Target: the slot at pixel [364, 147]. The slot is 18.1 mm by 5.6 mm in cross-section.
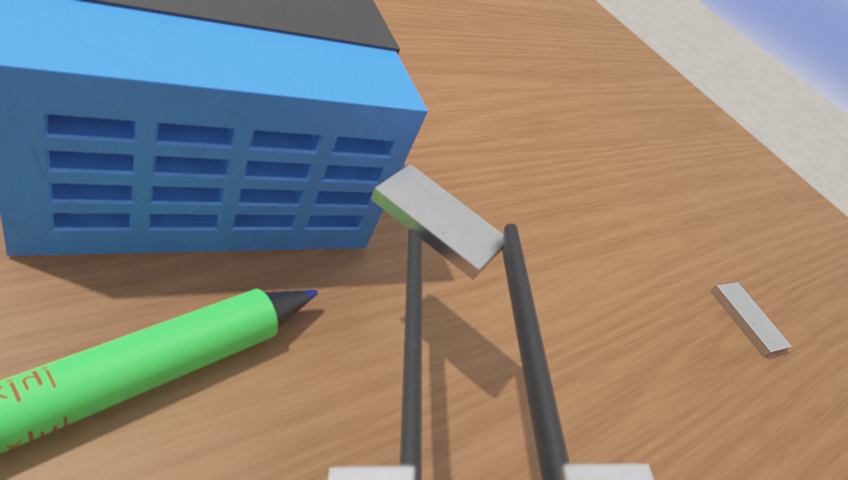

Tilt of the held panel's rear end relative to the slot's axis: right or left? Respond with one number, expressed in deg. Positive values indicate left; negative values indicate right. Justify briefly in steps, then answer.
Tip at (390, 180)
30 mm back along its center line: (473, 245)
If it were straight, that would be at (426, 262)
The difference has a component of 52.9 px right
At about 3.79 px/mm, that's 52.9 / 3.79 = 14.0 mm
Its rear end leans asin(14.0 / 30) = 28° that way, so its tip points left
=> -28

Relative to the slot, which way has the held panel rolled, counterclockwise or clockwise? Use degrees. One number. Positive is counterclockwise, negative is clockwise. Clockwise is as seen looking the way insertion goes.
+4

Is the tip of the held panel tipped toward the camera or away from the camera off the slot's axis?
Toward

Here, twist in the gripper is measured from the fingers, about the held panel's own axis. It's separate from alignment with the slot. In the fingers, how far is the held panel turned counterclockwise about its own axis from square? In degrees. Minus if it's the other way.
-31

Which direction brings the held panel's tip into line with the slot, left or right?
Left

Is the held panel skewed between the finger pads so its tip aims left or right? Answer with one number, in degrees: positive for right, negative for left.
-50
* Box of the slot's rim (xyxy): [332, 138, 395, 156]
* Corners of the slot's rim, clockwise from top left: (338, 138), (395, 142), (389, 156), (332, 153)
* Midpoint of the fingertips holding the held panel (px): (462, 240)
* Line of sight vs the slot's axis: 45°
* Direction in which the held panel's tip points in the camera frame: [-0.77, -0.61, 0.21]
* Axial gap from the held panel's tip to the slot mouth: 13.8 mm
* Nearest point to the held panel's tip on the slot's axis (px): (378, 180)
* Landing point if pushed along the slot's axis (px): (376, 148)
